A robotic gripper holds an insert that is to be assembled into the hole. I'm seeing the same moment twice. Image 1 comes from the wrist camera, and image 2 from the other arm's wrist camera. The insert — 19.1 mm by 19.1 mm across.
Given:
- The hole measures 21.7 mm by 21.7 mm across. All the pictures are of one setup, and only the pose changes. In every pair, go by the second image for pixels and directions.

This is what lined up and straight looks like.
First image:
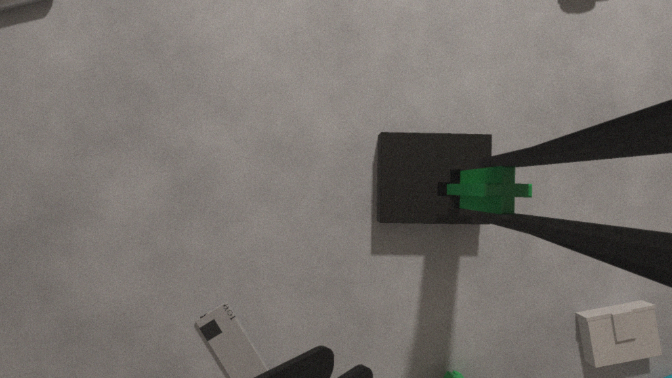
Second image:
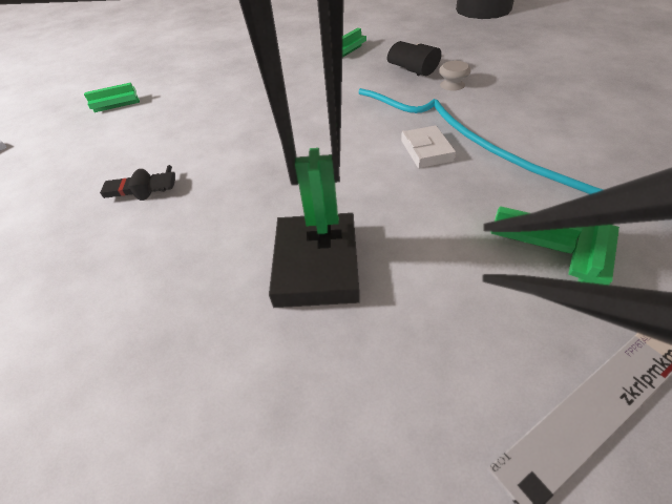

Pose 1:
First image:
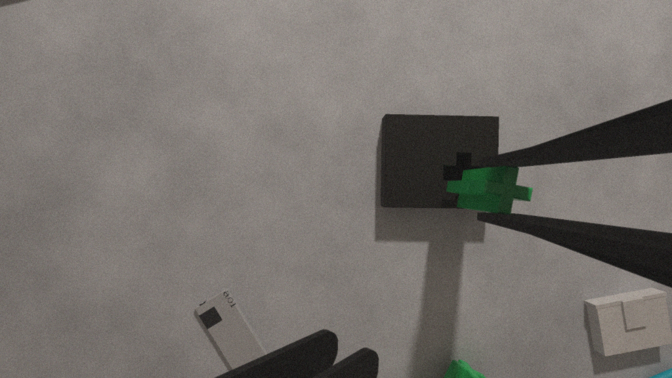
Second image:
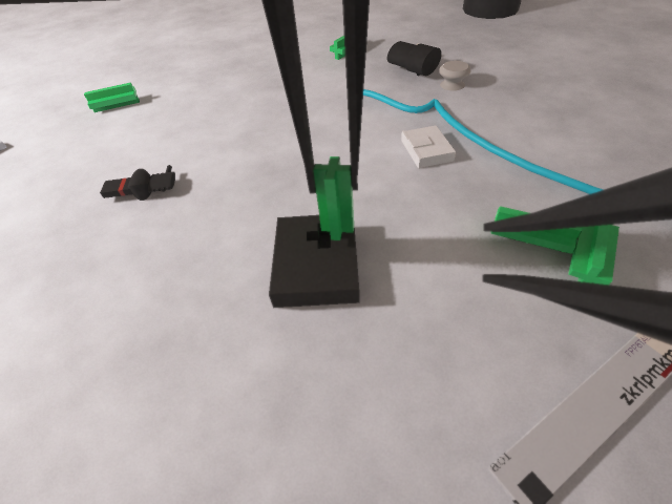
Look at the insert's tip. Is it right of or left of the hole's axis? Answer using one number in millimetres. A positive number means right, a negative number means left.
9
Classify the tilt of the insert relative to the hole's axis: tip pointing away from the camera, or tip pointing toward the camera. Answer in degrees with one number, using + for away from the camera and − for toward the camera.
0.0
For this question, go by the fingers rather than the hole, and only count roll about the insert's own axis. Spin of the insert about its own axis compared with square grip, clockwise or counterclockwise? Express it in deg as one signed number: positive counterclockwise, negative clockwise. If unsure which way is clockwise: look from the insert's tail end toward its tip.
-9.5
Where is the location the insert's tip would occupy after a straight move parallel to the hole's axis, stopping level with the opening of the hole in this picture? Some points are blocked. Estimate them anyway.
x=338, y=235
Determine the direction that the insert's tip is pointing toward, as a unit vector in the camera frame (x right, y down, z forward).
[0.07, 0.65, 0.75]

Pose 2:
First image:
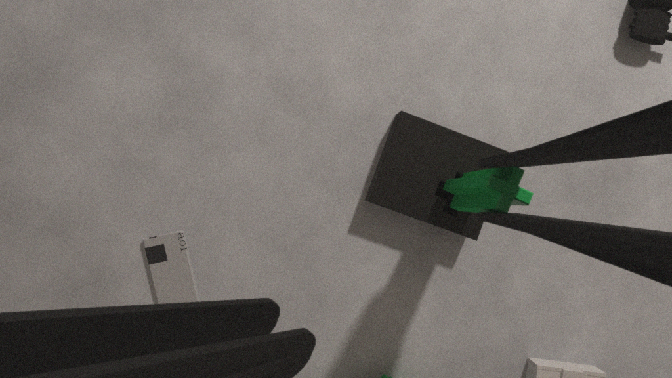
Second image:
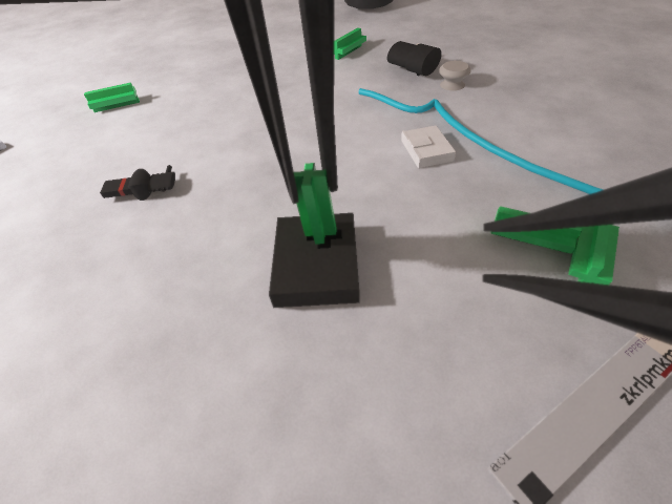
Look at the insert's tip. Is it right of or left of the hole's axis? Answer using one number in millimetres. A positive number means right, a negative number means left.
-2
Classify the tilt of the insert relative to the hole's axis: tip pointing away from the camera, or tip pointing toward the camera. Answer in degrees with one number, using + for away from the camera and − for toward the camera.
-0.4
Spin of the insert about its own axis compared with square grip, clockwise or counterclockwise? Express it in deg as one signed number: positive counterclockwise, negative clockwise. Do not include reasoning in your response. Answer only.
-23.1
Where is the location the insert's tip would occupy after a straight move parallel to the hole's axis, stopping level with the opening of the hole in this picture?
x=321, y=233
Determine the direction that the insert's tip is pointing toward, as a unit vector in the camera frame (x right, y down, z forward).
[0.12, 0.65, 0.75]

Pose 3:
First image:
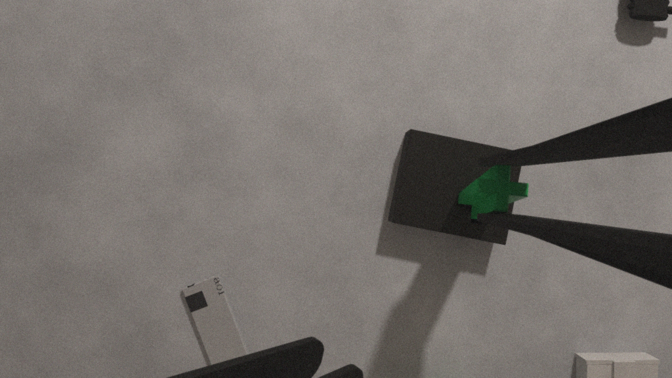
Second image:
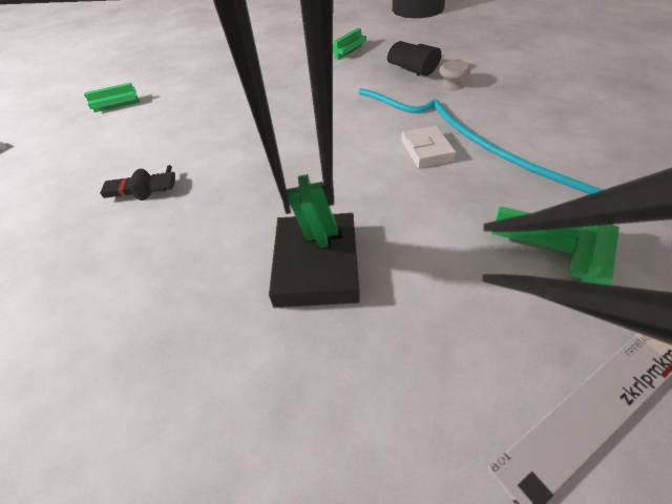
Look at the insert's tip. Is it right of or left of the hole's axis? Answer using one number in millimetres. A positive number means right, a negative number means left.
-1
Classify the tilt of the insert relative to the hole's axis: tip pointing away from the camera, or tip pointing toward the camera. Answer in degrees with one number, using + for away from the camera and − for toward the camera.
11.9
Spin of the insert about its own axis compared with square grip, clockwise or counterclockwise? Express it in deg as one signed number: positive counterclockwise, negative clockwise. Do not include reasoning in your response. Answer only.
-5.0
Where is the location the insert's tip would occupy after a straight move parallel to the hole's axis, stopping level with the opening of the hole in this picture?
x=322, y=236
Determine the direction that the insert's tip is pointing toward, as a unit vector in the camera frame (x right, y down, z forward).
[0.17, 0.47, 0.87]
